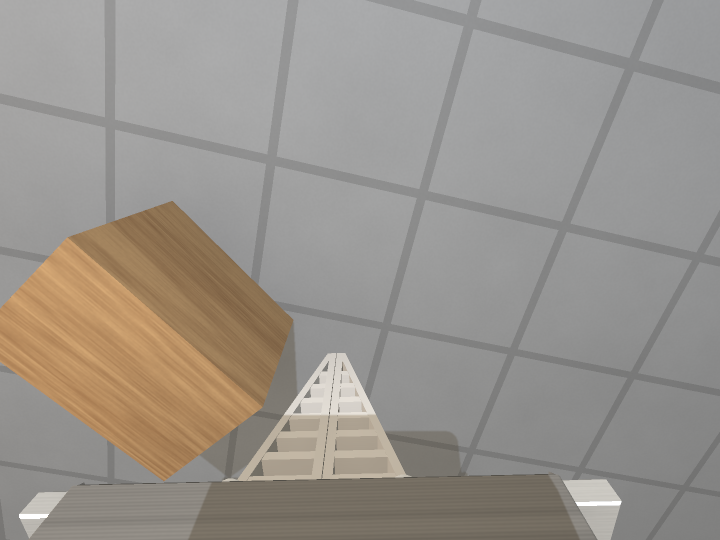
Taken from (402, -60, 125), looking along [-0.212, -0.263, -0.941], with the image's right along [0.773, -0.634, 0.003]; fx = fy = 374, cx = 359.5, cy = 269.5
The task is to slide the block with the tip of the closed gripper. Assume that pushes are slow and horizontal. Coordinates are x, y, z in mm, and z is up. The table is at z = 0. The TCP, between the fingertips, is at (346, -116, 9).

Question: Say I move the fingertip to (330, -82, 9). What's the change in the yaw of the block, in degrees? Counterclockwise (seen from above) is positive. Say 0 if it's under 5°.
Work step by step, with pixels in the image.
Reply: The push goes from (337, 366) to (239, 326).
In the image, it goes mostly left.
The center of mass is at (168, 327). Projected to the push's height, it's at (189, 306).
The push's line passes through the center of mass.
Pushing left, through the center of mass, slides it with almost no turn.
Answer: 0

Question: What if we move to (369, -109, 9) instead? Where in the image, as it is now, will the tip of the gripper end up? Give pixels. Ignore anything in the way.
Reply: (375, 316)
